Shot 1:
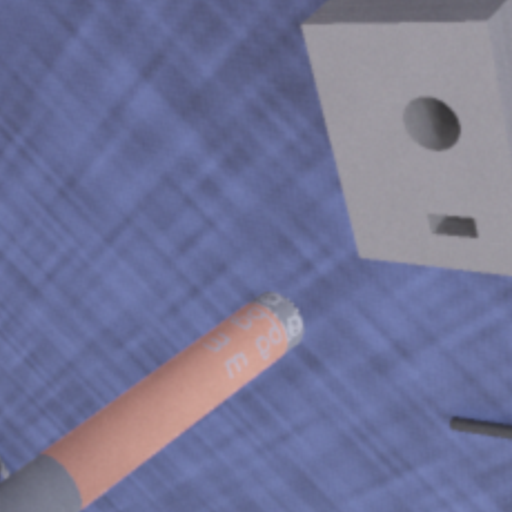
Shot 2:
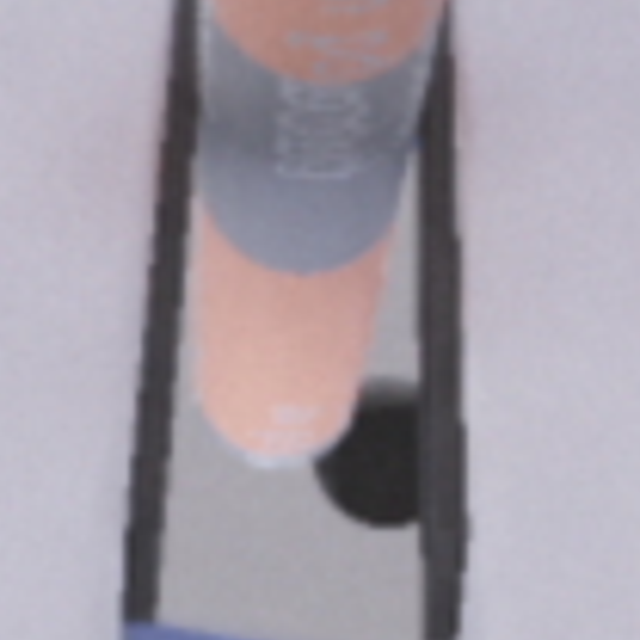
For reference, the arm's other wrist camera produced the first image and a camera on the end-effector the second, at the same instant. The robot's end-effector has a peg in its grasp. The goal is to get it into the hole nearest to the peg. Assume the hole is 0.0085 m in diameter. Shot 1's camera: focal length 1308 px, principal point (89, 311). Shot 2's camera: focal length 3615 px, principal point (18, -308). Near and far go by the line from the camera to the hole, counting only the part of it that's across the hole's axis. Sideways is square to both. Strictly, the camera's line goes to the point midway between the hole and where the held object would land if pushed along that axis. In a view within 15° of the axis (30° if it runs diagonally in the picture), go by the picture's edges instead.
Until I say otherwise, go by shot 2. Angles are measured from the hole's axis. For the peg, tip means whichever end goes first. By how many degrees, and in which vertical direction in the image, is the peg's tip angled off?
6° down

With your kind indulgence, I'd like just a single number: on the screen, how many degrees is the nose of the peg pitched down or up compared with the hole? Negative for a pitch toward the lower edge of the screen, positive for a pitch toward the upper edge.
-6°

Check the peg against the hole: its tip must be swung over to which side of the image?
Right

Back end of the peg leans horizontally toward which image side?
Right

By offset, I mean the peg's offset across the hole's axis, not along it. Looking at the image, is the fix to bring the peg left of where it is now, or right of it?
The fix is to bring it right.

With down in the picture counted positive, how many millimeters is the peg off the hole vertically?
0.7 mm

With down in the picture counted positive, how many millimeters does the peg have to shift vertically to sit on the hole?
-0.7 mm
